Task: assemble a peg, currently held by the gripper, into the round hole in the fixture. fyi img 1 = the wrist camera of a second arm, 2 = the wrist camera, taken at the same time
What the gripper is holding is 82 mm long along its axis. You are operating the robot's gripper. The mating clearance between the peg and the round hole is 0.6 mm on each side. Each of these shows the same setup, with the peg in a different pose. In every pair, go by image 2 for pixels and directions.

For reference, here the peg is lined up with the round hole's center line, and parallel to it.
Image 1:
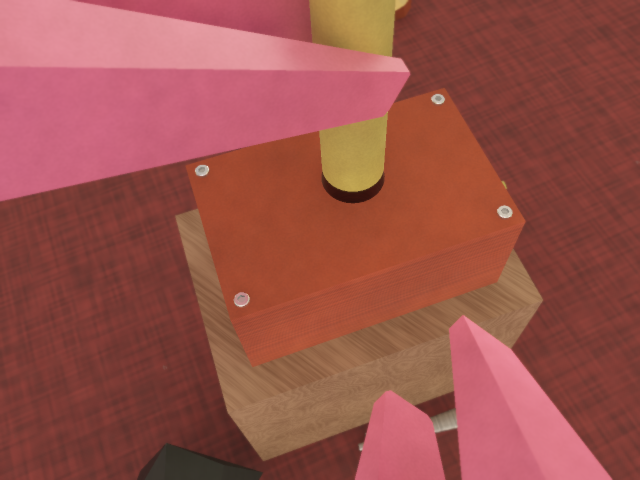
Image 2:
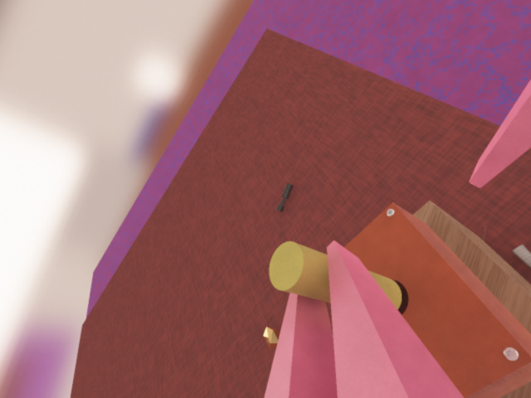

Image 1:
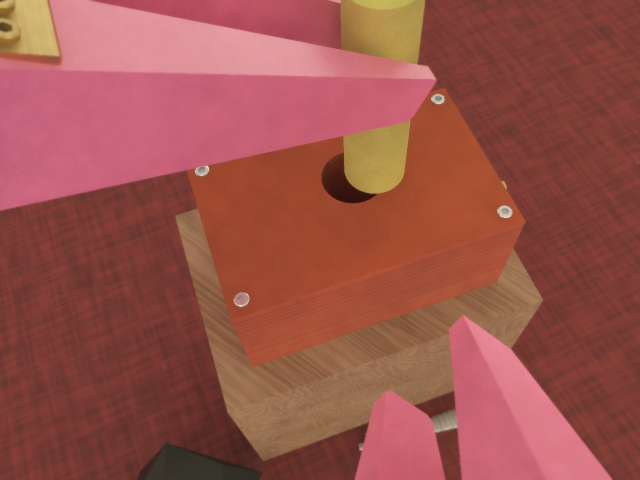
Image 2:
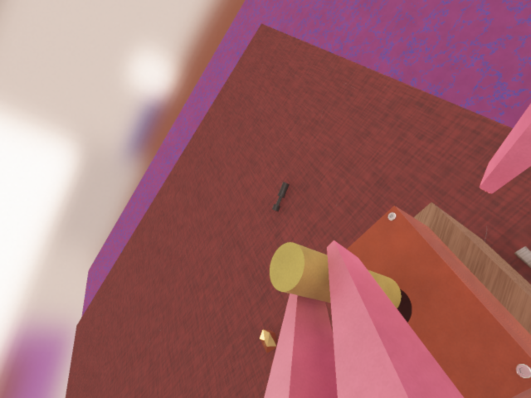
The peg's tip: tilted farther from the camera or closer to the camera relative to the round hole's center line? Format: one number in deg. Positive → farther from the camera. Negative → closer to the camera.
0.0
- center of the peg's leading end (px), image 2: (383, 295)

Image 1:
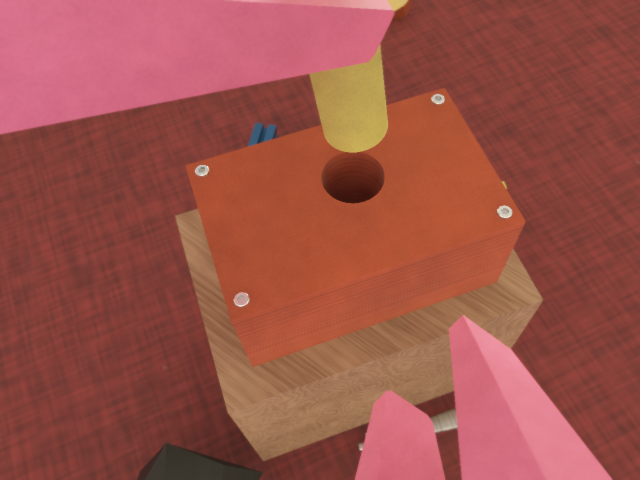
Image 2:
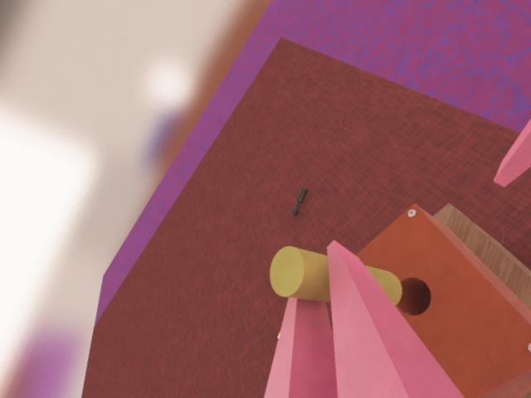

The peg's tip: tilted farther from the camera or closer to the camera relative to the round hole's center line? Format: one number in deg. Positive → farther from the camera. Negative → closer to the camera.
3.4
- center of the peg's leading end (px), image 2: (384, 289)
